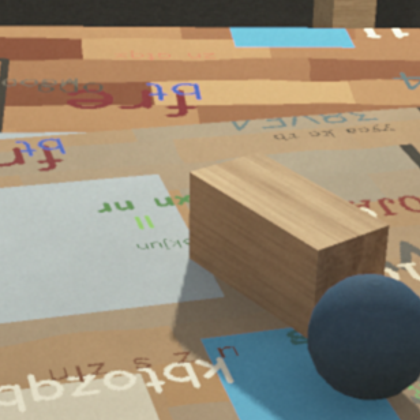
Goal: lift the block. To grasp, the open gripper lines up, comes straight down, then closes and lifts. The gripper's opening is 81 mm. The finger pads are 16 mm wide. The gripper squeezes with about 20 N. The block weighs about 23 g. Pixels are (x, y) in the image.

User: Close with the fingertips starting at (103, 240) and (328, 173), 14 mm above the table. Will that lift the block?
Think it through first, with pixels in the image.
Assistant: Way in: clear.
The fingers overlap it by 14 mm from their tips.
Width at the pads: 24 mm
Once gripped, the pads press on it head-on.
Weight: about 23 g
Center of mass: (284, 242), 26 mm horizontally from the middle of where it's gripped
The pads can hold that.
Answer: Yes.
